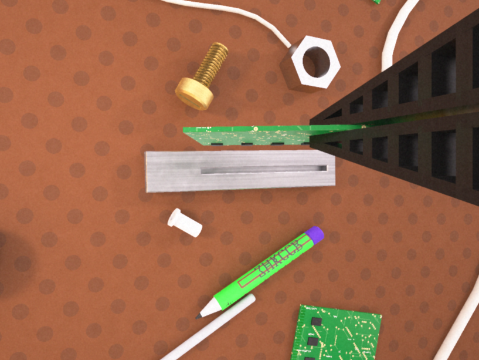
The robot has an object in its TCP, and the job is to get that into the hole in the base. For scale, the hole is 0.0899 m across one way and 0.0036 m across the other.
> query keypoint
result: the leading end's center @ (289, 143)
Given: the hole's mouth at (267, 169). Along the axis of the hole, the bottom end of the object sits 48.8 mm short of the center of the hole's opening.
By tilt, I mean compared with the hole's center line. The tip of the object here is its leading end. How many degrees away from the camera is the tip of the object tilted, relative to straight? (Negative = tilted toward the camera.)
21°

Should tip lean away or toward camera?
toward

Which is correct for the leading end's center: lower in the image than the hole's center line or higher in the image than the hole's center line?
higher

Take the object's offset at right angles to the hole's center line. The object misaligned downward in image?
No

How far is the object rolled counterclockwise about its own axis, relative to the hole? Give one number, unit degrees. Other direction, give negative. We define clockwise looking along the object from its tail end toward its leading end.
-1

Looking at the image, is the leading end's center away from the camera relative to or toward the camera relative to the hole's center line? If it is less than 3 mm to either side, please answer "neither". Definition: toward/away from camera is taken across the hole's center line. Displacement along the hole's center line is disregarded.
toward

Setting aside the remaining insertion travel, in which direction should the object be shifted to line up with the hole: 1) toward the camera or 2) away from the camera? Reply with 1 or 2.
2

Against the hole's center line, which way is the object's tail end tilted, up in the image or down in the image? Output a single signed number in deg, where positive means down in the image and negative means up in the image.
-1

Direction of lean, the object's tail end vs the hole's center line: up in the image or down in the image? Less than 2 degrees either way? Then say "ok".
ok
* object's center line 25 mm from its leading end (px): (299, 139)
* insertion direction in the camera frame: [-0.23, 0.00, 0.97]
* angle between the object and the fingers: 29 degrees
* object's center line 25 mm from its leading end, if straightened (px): (319, 139)
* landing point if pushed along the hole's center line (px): (250, 147)
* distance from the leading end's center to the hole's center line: 18.5 mm
